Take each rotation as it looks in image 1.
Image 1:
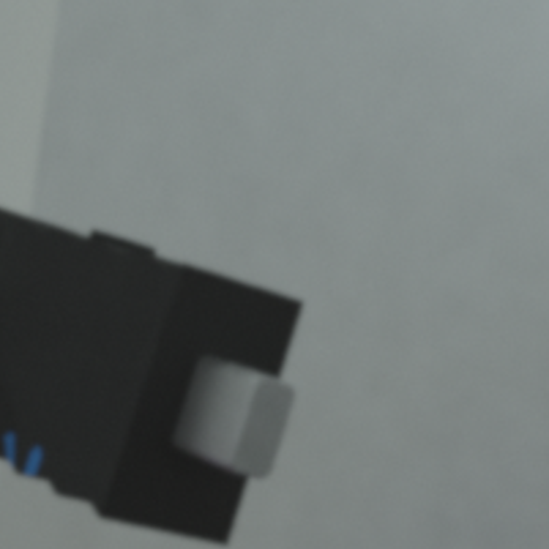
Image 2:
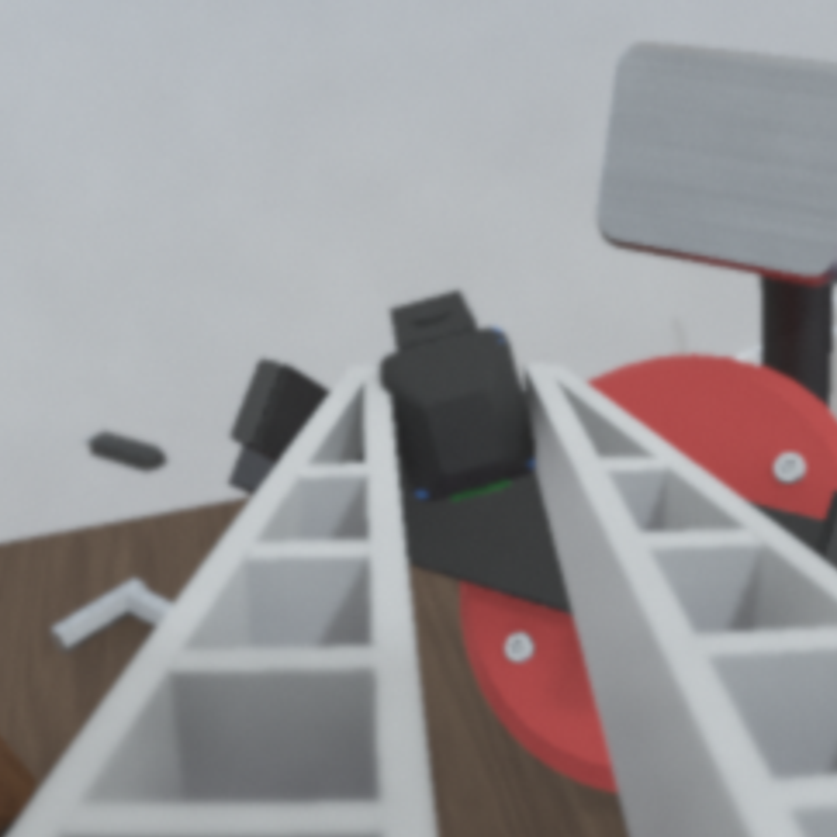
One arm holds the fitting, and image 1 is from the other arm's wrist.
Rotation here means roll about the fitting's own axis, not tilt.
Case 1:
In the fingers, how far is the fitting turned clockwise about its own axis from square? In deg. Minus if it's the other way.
15
